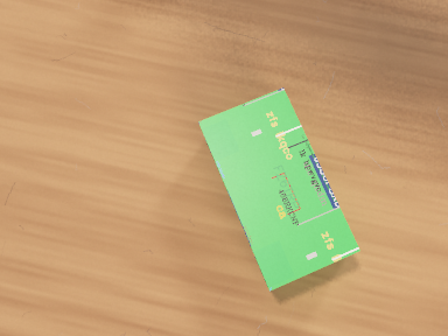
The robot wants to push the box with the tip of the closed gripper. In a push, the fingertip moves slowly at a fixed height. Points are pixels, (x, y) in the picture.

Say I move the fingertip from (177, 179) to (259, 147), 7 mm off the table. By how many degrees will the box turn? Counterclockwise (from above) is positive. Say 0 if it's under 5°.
-37
